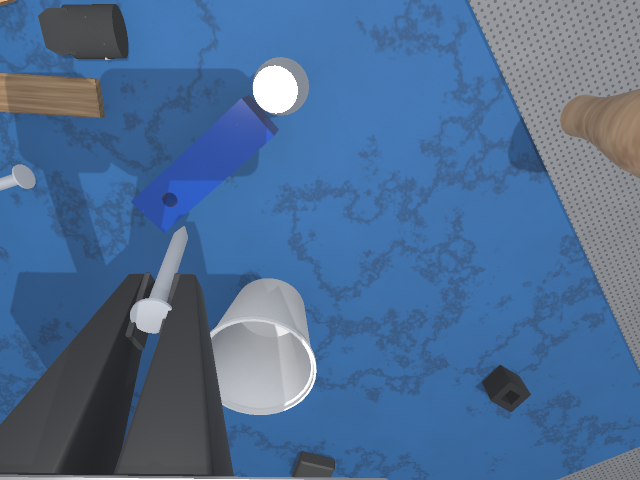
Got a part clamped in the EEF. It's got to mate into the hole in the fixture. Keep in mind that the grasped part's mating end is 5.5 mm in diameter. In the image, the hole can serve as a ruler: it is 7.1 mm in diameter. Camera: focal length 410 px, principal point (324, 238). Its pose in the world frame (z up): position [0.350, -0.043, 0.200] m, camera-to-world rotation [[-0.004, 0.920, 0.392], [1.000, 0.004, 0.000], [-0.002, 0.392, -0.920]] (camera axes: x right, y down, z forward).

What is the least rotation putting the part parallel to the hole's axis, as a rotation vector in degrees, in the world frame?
[8, -7, 0]
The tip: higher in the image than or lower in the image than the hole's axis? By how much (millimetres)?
2.5 mm lower
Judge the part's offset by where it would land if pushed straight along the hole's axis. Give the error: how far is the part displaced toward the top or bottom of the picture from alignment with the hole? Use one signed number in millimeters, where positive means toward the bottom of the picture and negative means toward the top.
+2.5 mm
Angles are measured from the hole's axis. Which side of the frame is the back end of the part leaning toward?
Right
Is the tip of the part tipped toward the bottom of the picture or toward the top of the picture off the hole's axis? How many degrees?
6.6 deg up
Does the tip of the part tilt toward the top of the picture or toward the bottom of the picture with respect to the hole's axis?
up
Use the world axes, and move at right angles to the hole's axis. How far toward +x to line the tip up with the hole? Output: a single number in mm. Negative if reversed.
-2.4
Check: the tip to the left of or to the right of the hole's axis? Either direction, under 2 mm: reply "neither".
right
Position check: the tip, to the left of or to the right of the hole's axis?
right
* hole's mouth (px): (169, 199)
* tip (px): (184, 226)
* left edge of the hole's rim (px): (162, 199)
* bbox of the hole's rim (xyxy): [162, 192, 177, 207]
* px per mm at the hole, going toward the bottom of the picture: 2.1
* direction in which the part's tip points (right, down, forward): [-0.13, -0.49, 0.86]
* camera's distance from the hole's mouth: 20.2 cm
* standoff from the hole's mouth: 27.7 mm
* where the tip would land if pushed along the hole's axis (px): (203, 204)
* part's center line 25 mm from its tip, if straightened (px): (161, 253)
